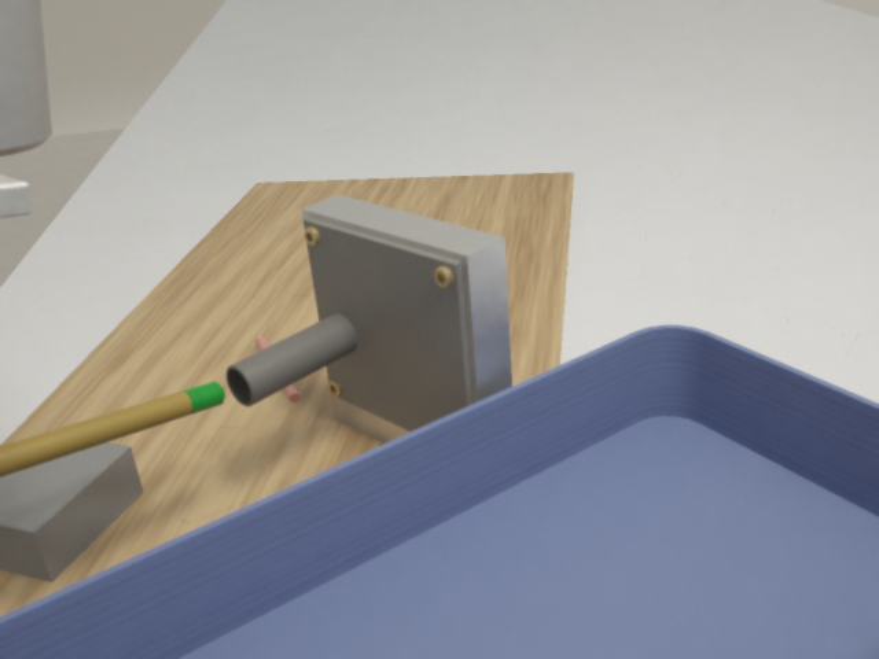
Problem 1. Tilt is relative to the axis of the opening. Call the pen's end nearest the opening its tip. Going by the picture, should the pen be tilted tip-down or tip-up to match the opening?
tip-up
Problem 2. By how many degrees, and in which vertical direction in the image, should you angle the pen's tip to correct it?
8° up
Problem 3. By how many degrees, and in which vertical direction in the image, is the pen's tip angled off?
8° down
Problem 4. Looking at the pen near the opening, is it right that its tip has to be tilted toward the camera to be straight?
Yes
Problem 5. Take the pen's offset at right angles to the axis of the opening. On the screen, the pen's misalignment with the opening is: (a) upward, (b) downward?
(a) upward
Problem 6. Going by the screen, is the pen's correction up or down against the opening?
The correction is down on the screen.
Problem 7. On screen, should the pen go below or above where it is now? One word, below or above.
below
